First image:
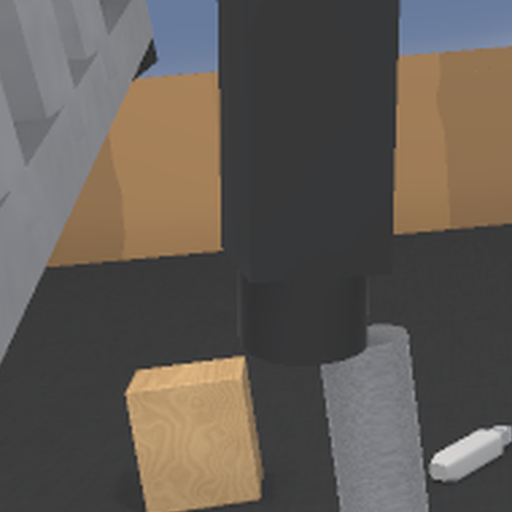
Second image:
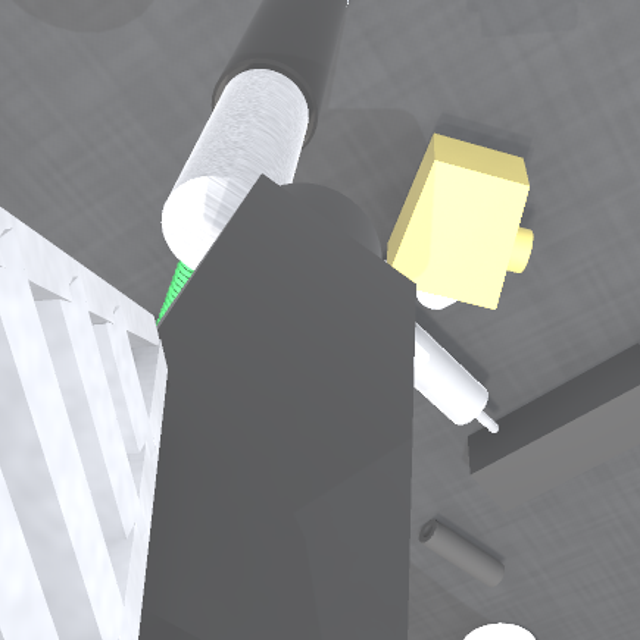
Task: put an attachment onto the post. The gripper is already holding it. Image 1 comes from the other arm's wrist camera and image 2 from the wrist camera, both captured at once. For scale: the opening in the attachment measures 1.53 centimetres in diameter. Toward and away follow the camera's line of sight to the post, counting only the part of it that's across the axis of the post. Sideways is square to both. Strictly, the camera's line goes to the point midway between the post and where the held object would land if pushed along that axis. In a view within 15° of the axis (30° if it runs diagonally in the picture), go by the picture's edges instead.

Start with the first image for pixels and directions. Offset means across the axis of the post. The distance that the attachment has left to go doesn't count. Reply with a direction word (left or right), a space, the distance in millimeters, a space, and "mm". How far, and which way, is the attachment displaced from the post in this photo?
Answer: left 10 mm
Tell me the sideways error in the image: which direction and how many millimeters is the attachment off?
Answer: Left, 10 mm
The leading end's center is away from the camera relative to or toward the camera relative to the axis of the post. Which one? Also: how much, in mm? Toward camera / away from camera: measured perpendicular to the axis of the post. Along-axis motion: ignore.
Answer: Toward, 7 mm
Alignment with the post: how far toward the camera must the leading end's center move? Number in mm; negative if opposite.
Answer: -7
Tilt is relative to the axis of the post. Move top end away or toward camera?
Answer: away
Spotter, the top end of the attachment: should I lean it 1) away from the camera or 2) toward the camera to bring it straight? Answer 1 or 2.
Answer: 1
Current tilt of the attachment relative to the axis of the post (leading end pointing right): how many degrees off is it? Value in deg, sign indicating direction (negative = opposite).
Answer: -7.9
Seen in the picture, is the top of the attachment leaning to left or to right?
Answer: right
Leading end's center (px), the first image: (304, 343)
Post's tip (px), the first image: (362, 336)
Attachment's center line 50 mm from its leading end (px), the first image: (306, 26)
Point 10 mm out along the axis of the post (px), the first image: (355, 278)
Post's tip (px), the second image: (219, 229)
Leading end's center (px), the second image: (305, 257)
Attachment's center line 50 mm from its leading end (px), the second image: (235, 452)
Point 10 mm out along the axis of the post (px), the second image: (204, 266)
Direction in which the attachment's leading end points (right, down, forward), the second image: [-0.01, -0.44, 0.90]
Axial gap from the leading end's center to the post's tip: 2 mm
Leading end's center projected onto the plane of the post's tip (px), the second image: (307, 250)
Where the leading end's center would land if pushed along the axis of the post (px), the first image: (305, 354)
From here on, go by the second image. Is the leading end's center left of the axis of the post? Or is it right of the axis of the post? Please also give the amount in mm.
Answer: Right, 12 mm
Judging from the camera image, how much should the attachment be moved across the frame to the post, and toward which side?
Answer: 12 mm toward the left
